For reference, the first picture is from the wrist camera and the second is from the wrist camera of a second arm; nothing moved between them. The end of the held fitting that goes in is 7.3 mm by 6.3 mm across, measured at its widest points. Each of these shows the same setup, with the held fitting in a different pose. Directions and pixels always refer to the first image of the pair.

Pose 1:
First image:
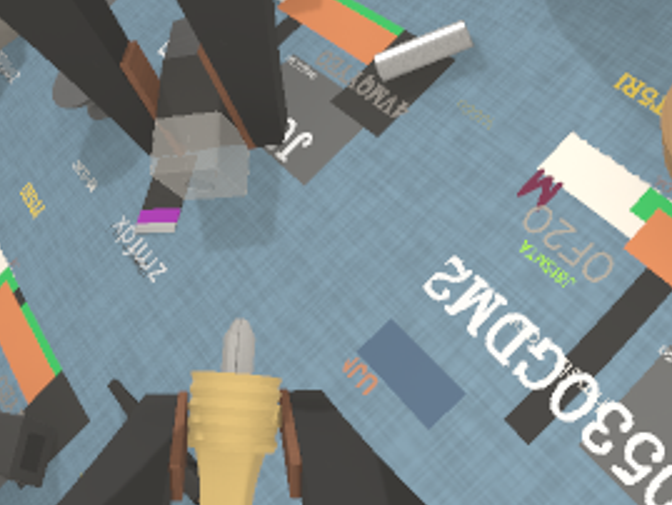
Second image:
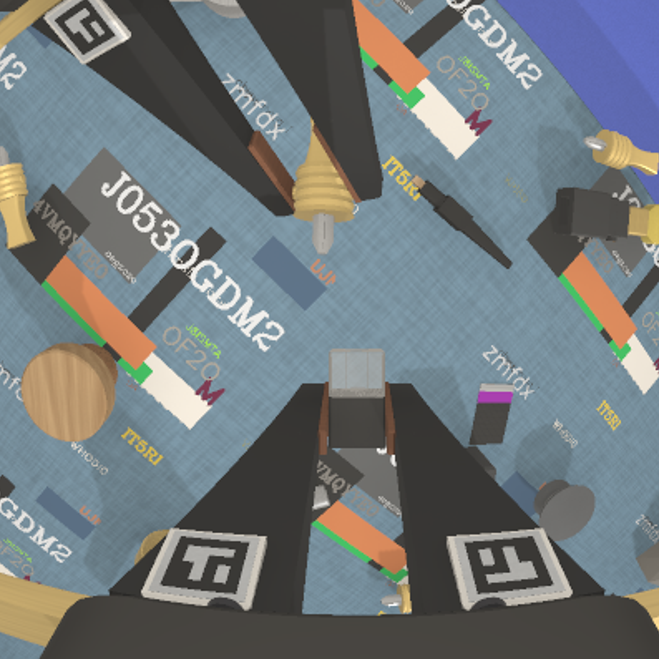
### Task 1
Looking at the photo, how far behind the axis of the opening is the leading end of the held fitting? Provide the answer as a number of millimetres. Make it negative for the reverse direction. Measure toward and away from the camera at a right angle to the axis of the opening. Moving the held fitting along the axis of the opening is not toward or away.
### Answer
-1.2
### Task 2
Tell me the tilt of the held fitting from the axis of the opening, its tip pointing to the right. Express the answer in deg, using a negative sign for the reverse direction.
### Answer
0.8
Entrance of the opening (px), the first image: (199, 185)
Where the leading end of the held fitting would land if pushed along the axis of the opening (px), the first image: (249, 187)
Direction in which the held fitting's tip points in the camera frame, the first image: [0.08, -0.97, 0.21]

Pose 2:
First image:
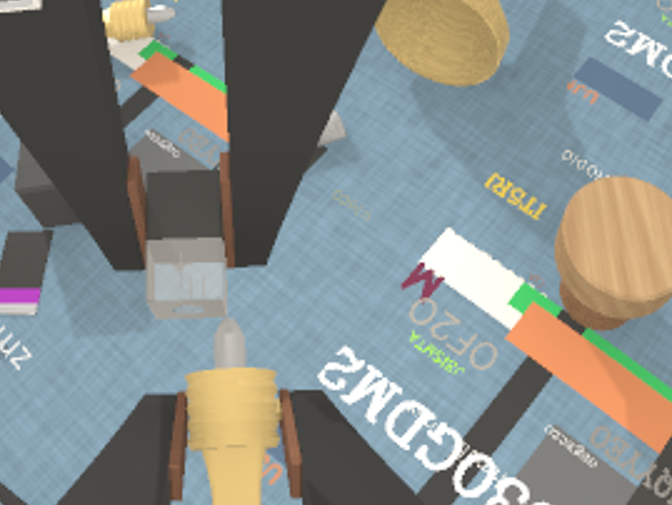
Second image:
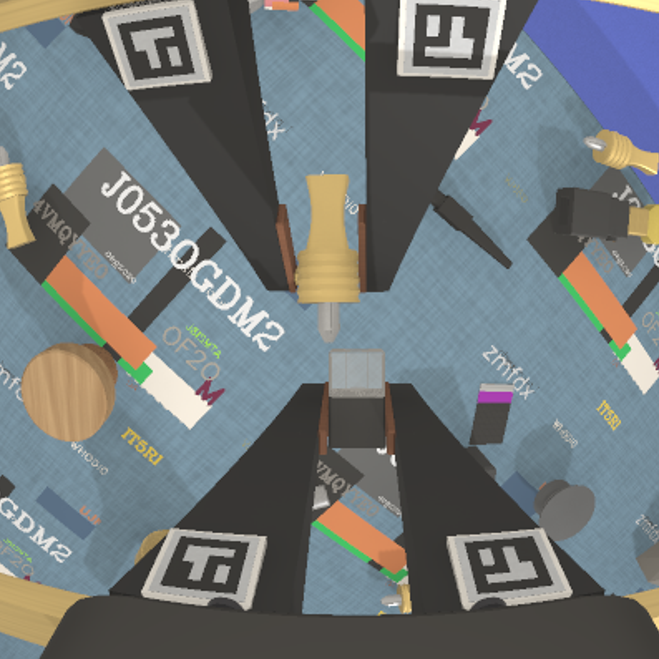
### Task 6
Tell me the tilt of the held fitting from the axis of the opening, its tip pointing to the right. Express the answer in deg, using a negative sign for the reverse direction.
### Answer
-0.7
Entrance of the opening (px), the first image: (188, 309)
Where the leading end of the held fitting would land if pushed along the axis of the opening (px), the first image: (228, 309)
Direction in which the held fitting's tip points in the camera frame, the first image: [-0.05, -0.96, 0.29]

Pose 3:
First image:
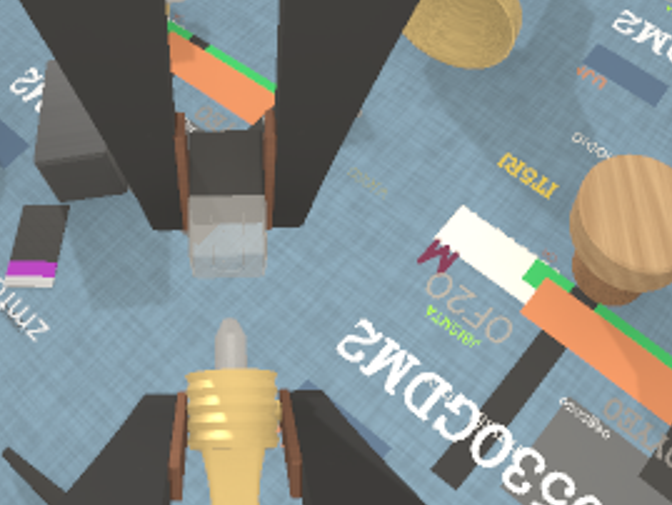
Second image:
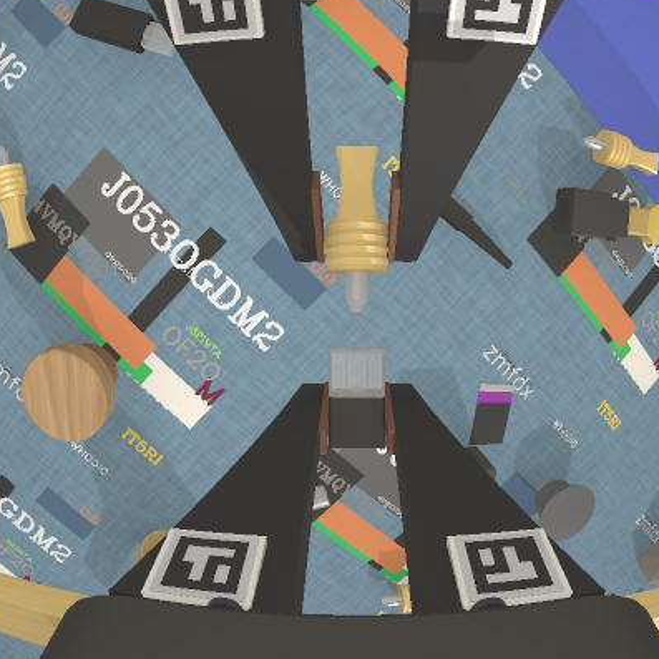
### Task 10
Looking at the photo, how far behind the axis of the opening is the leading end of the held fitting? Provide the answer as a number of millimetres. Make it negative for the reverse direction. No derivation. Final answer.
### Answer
0.0
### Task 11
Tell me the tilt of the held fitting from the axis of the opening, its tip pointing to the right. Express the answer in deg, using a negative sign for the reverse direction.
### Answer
0.0
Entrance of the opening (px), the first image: (228, 267)
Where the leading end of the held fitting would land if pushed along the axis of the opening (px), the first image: (228, 267)
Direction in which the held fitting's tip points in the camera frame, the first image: [-0.03, -0.96, 0.28]

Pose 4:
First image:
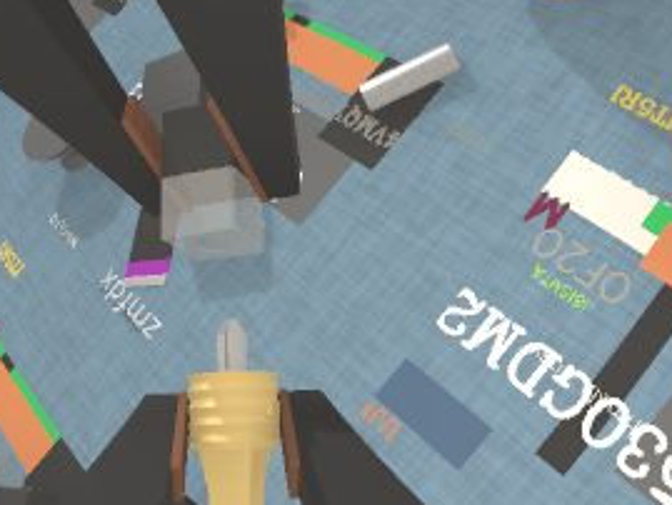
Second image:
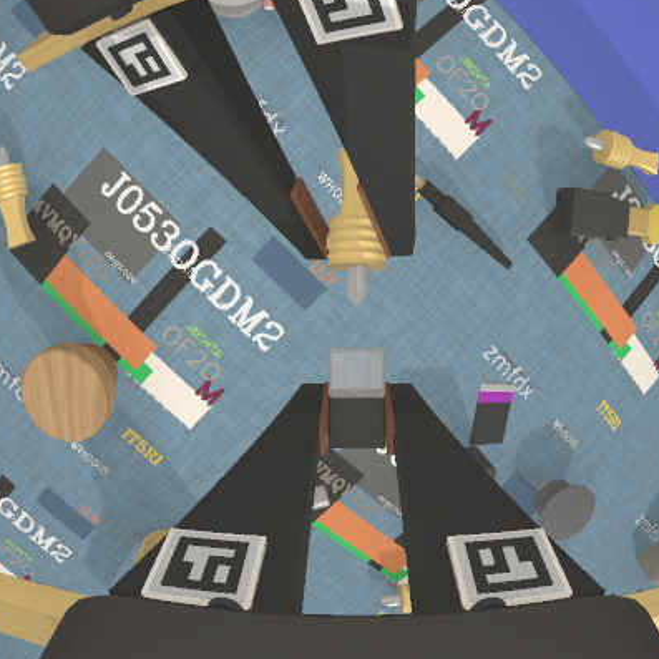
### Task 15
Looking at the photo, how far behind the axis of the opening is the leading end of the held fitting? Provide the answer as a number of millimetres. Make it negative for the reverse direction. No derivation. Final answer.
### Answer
7.4
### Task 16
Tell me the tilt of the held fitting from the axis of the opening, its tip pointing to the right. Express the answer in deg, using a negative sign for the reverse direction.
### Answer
-0.2
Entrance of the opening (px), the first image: (214, 246)
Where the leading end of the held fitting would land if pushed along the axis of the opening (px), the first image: (229, 256)
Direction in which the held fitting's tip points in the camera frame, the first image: [-0.03, -0.97, 0.24]
